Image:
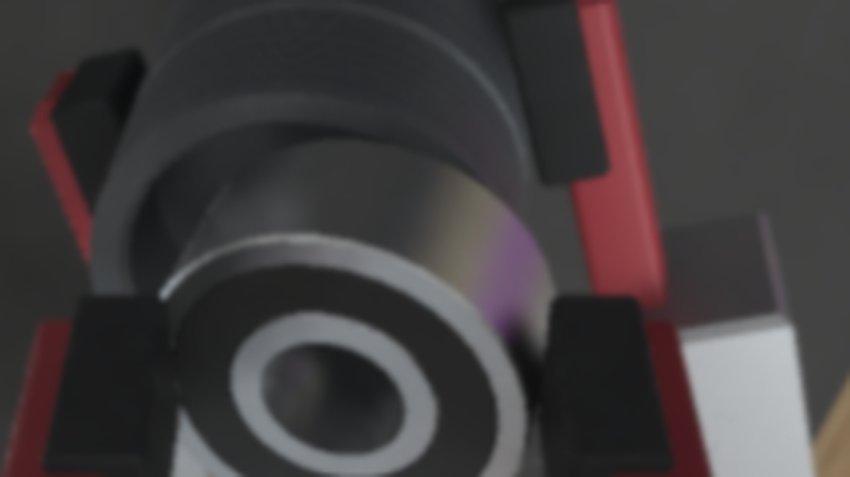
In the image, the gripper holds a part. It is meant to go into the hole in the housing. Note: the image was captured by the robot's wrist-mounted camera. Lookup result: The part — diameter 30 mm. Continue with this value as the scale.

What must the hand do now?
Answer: Tilt the part's rear end 9 degrees right, pivoting on its leading end. Shift the part 0.6 cm left and 0.4 cm away from the camera. Then guide it straight in.
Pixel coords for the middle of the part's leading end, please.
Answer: [373, 298]
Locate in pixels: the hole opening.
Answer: [304, 283]
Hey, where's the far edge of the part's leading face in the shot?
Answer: [349, 427]
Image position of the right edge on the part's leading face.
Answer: [551, 348]
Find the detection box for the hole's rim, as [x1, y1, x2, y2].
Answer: [126, 130, 482, 414]
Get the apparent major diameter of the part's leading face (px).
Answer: 370 px
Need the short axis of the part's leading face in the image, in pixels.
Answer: 281 px
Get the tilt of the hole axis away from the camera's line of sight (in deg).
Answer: 38 degrees
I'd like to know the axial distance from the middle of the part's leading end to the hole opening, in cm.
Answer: 0.5 cm
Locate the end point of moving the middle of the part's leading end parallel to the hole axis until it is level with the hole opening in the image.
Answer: [378, 261]
